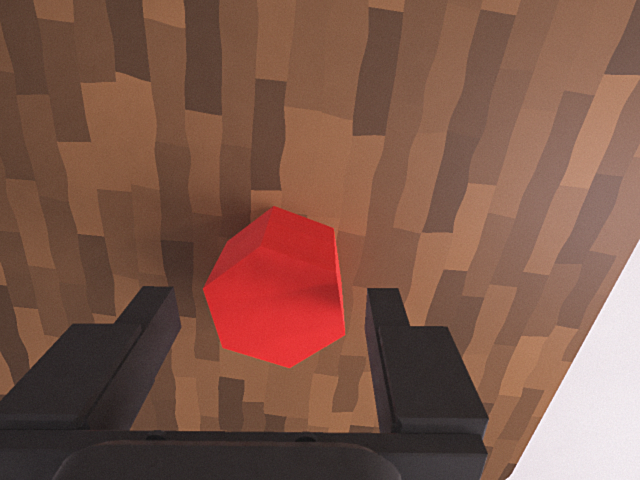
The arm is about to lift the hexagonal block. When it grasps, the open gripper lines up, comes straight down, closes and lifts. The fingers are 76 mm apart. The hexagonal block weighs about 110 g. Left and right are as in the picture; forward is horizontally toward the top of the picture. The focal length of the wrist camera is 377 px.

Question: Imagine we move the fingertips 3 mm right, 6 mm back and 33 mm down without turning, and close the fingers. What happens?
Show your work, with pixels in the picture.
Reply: Open fingertips: [209, 273] and [363, 274]
Their height above the table: 19 mm
Way in: clear.
The fingers overlap it by 26 mm from their tips.
Width at the pads: 59 mm
Once gripped, the pads press on it head-on.
Weight: about 110 g
Center of mass: [281, 284], 4 mm horizontally from the middle of where it's gripped
The pads can hold that.
Answer: It's held firmly, and lifts cleanly.

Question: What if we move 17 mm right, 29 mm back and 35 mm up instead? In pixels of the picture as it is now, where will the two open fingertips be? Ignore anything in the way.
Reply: [206, 430] and [419, 432]
